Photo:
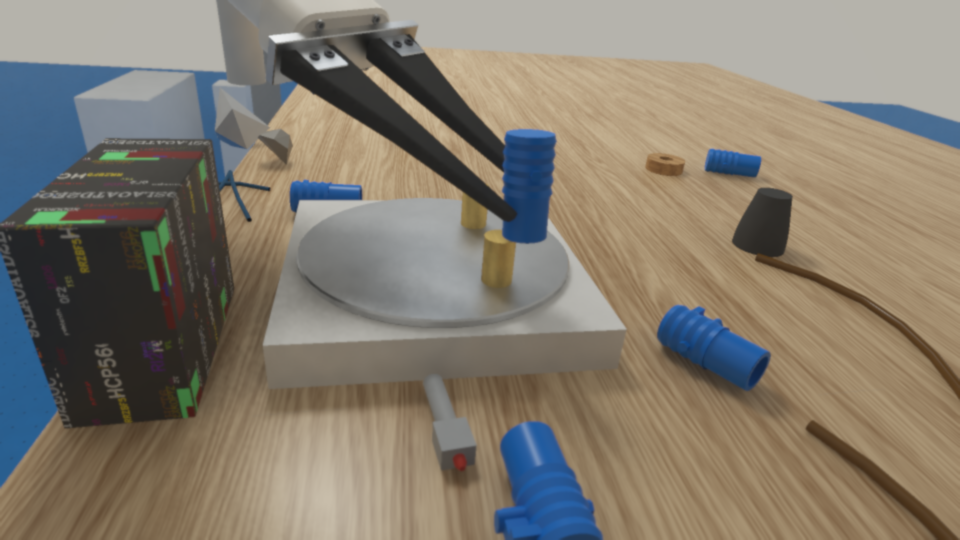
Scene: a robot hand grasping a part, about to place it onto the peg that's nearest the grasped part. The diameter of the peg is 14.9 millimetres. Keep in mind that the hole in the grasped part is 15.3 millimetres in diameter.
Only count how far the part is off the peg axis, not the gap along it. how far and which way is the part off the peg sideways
10.5 mm right
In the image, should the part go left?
Yes
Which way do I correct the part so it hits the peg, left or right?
left
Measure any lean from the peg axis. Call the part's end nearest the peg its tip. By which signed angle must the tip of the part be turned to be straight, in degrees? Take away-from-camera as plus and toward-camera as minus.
+5°
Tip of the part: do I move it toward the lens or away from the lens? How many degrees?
Away from the lens, 5°
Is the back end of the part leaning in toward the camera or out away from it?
away
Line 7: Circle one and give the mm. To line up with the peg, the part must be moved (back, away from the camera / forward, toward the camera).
Back, away from the camera, 6.6 mm
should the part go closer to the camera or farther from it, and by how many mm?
farther from the camera, 6.6 mm
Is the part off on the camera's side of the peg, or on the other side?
the camera's side
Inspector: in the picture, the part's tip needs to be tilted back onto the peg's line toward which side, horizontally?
Left
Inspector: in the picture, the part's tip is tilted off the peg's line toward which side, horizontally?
Right
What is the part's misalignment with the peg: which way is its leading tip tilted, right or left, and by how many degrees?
Right, 3 degrees
